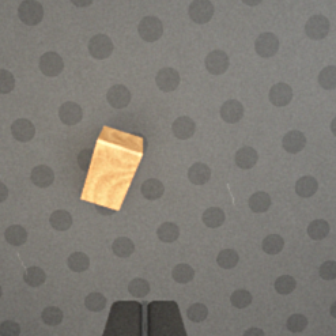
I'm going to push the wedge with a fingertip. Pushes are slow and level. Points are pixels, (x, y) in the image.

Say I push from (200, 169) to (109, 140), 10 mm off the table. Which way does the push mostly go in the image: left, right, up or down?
left

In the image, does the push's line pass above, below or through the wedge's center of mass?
Above it

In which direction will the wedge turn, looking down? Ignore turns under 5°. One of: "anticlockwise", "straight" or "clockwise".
anticlockwise
